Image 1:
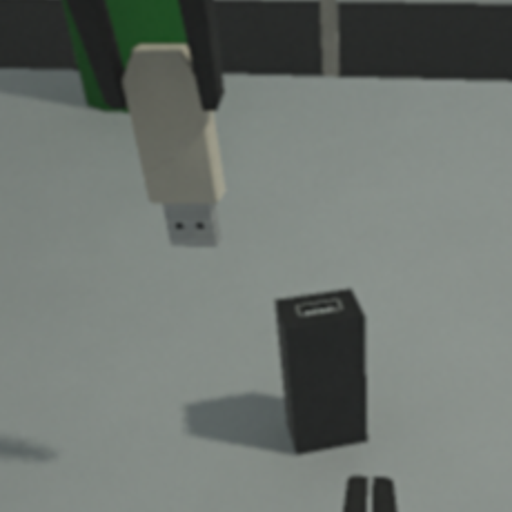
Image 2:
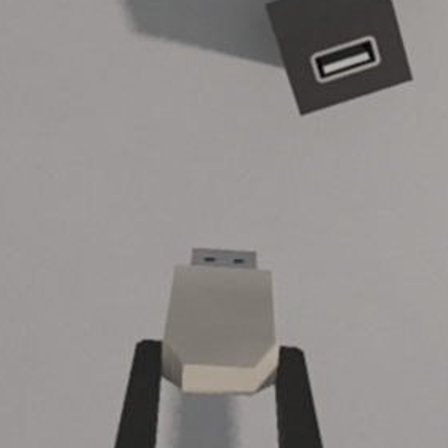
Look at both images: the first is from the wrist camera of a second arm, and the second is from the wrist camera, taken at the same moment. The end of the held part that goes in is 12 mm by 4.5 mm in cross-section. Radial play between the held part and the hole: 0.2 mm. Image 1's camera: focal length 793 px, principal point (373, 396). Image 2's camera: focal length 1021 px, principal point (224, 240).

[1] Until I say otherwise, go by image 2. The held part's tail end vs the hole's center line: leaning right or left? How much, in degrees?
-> Left, 1°
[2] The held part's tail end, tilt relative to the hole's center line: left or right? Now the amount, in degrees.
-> Left, 1°
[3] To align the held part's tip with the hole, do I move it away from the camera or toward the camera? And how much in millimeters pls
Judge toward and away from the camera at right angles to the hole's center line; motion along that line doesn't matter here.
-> Toward, 22.8 mm
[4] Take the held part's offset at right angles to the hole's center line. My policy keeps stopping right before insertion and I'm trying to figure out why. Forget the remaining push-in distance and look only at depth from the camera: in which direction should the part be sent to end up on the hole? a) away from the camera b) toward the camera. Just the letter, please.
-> b
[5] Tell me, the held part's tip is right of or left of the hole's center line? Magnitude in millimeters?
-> Left, 33.0 mm
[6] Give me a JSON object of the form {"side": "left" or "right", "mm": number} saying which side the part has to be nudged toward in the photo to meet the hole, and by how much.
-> {"side": "right", "mm": 33.0}
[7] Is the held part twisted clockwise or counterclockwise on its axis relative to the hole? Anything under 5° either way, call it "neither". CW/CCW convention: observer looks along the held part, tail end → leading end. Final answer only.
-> Clockwise
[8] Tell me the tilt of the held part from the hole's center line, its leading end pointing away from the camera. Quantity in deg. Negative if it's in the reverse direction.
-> 0
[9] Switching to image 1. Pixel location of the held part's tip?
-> (196, 243)
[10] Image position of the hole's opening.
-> (319, 307)
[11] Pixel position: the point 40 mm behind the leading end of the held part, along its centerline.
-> (165, 78)
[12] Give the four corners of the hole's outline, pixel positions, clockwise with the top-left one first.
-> (297, 306), (336, 300), (340, 308), (301, 314)
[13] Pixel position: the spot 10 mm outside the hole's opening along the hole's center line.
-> (317, 279)
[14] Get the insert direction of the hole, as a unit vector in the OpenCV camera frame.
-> [0.01, 0.79, 0.61]
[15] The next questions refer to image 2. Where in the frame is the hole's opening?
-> (345, 59)
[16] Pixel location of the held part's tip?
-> (223, 260)
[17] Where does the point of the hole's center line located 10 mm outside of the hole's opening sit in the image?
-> (351, 69)
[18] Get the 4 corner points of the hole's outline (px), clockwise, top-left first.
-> (313, 57), (370, 39), (376, 61), (320, 79)
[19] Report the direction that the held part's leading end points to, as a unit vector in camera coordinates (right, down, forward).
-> [0.02, -0.36, 0.93]
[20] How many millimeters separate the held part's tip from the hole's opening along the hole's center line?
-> 37.0 mm
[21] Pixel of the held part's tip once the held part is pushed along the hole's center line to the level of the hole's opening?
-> (221, 197)
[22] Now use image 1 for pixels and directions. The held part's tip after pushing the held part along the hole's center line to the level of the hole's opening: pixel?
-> (215, 363)
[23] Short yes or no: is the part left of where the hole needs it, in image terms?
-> Yes
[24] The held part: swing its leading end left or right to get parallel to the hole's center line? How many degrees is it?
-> Left, 1°
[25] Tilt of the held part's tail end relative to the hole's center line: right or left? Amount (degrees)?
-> Left, 1°
